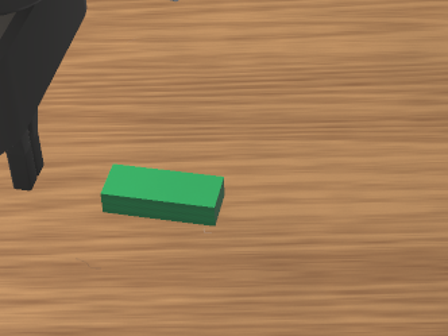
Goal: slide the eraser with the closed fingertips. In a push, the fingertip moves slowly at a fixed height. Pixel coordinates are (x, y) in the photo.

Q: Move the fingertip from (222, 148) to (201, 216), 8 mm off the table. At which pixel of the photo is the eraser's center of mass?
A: (163, 194)

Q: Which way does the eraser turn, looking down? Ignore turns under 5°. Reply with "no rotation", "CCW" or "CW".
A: CW
